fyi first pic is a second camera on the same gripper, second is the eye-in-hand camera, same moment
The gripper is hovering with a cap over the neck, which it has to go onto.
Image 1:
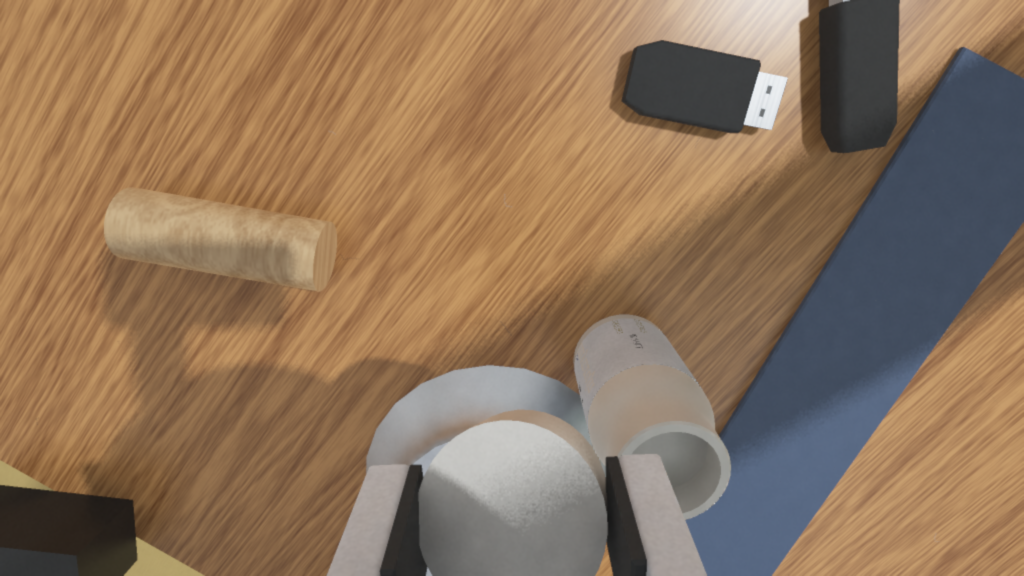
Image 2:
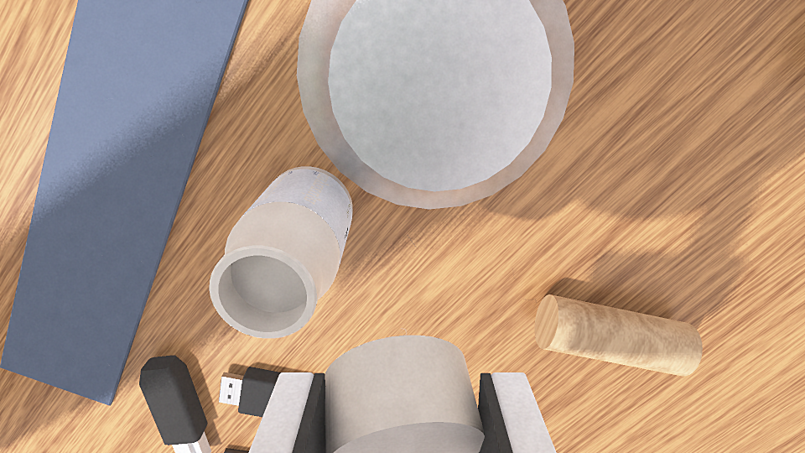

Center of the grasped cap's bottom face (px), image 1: (525, 492)
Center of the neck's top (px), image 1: (672, 474)
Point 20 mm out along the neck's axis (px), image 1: (700, 539)
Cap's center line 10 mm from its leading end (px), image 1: (516, 507)
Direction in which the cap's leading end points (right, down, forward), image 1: [0.17, 0.11, 0.98]
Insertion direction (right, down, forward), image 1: [0.00, -0.29, 0.96]
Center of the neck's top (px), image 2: (262, 295)
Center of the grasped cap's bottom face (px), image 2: (395, 372)
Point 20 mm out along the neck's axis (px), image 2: (235, 345)
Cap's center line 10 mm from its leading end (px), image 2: (401, 417)
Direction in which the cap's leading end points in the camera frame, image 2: [-0.14, -0.71, 0.69]
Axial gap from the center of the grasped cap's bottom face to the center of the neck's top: 17 mm
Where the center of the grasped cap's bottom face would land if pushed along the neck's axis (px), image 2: (396, 328)
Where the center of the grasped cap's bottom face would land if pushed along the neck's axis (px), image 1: (524, 443)

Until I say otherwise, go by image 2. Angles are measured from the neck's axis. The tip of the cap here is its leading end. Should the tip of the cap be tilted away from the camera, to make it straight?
Yes

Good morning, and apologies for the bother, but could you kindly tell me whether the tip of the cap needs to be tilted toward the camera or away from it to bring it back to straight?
Away

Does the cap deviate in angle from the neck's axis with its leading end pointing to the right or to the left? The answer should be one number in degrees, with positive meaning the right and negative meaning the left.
-14.3

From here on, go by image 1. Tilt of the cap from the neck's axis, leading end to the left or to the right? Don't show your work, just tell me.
Right

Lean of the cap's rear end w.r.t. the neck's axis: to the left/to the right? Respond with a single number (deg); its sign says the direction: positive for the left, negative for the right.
3.6
